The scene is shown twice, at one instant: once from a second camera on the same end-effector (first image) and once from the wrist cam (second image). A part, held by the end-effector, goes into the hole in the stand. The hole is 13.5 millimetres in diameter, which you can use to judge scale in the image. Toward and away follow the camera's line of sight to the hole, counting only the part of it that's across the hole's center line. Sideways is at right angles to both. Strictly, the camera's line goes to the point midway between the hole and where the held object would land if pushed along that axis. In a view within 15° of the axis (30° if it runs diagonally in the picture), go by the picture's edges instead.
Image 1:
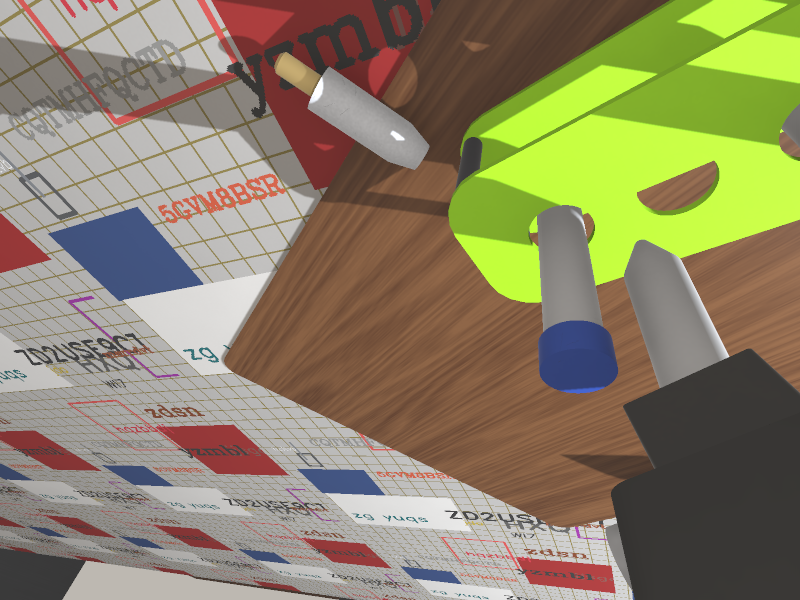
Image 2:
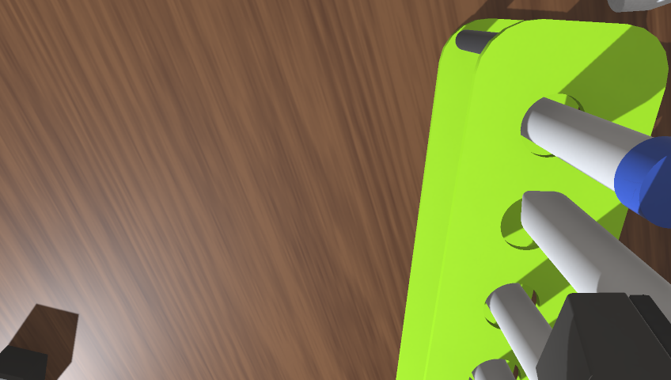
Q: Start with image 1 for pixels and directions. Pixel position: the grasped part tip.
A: [641, 244]
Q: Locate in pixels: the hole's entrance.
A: [676, 185]
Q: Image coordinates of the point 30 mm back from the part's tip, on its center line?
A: [691, 366]
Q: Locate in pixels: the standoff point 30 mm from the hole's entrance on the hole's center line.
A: [730, 294]
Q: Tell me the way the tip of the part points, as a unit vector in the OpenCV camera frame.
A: [0.15, -0.68, 0.71]
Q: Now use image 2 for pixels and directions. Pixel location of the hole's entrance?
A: [530, 223]
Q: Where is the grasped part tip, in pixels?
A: [528, 196]
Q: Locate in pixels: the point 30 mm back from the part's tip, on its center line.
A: [611, 280]
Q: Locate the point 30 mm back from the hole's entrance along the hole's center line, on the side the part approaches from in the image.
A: [607, 300]
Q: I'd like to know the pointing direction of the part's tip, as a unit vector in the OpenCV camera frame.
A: [0.00, -0.39, 0.92]
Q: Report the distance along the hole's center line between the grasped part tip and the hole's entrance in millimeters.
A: 7 mm
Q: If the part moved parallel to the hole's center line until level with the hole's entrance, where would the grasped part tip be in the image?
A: [515, 184]
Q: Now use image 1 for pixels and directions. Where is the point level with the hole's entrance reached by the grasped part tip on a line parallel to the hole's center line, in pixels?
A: [634, 224]
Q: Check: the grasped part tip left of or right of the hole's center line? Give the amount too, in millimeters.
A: Left, 9 mm
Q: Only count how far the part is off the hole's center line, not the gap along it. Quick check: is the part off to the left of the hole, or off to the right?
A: It's off to the left.
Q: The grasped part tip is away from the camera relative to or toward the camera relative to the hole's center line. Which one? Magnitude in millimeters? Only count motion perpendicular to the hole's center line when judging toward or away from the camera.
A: Away, 5 mm
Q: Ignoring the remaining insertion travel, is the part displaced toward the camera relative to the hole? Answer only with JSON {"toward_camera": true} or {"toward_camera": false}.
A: {"toward_camera": false}
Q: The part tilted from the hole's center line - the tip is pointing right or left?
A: Left
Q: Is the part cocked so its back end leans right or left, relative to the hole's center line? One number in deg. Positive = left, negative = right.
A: -2
